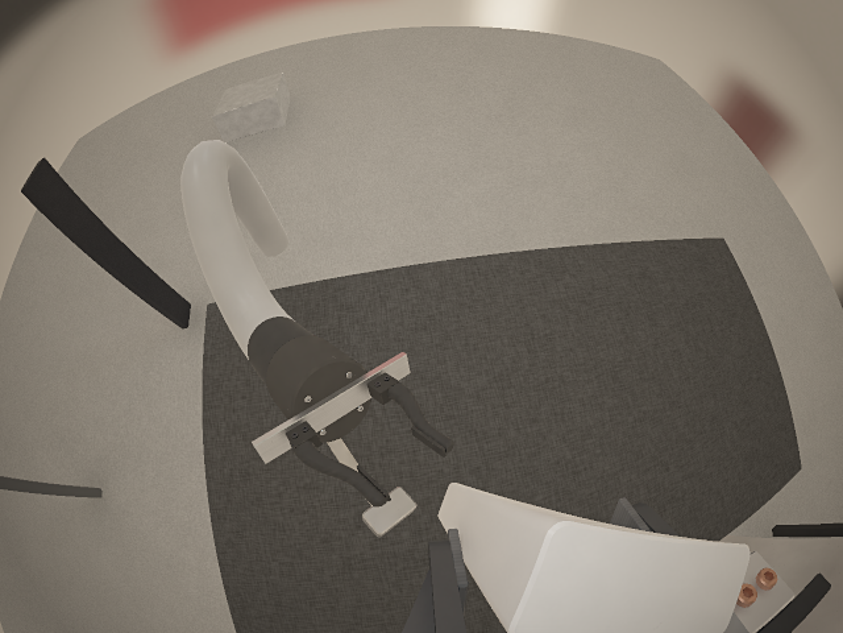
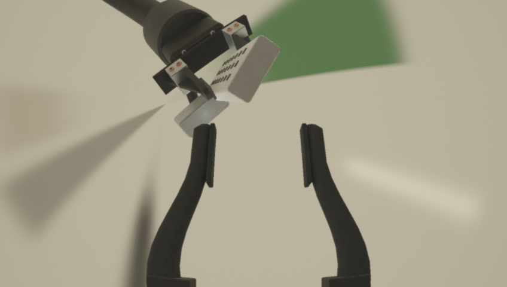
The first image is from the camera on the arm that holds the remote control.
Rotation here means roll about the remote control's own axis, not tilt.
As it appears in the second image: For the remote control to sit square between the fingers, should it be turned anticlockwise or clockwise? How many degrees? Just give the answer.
Clockwise, 23°
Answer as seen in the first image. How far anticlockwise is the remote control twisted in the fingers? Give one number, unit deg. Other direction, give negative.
-23
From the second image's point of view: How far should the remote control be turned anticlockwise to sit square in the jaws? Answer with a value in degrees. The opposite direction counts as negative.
-23
